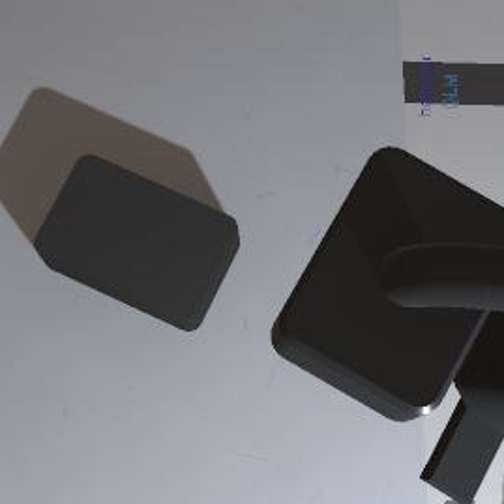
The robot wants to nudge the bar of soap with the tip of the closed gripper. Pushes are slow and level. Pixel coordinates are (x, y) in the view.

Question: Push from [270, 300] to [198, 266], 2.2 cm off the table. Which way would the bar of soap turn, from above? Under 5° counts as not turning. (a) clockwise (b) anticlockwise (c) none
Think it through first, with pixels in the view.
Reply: In the view, it goes mostly left.
The center of mass is at [139, 243]. Projected to the push's height, it's at [137, 238].
The push's line passes through the center of mass.
Pushing left, through the center of mass, slides it with almost no turn.
Answer: c
